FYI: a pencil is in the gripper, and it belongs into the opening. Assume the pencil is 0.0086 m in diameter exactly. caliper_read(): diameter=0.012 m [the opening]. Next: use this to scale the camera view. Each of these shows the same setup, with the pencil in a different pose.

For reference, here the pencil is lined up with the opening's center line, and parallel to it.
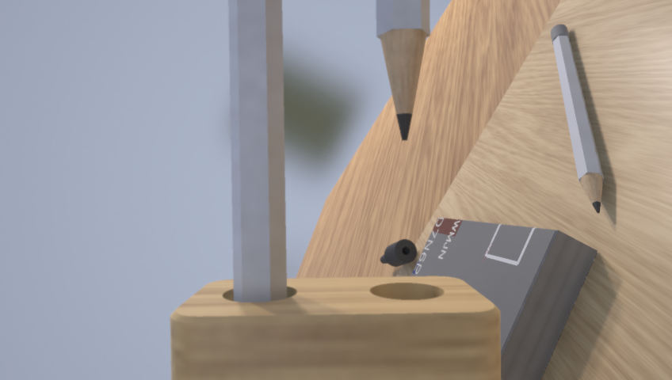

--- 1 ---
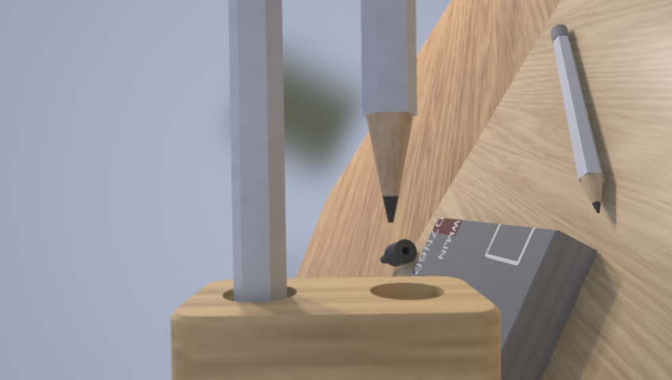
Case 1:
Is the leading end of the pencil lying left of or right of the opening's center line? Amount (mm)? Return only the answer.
Left, 2 mm

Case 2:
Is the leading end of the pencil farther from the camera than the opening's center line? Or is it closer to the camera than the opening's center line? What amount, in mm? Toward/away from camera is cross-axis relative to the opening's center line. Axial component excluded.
Closer, 3 mm

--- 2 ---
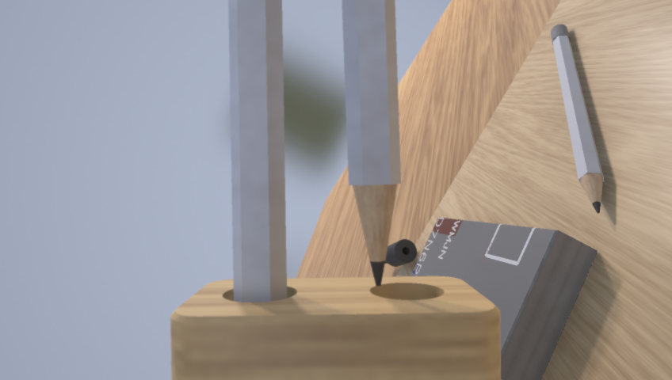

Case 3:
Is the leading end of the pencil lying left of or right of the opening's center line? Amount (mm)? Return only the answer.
Left, 5 mm

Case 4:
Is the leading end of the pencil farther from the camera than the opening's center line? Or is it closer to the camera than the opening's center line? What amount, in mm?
Farther, 1 mm

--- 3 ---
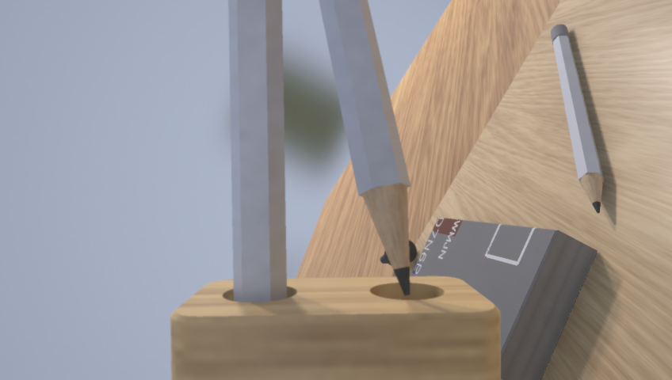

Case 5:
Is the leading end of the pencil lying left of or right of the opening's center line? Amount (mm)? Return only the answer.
0 mm

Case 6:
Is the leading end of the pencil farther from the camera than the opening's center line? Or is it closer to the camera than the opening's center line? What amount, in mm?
Closer, 4 mm

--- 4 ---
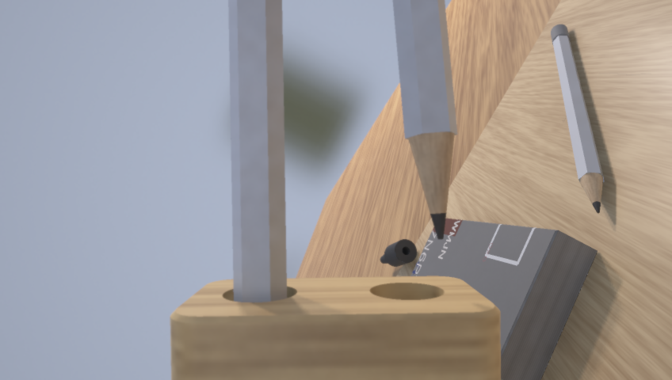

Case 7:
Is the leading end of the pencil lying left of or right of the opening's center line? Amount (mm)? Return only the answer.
Right, 5 mm
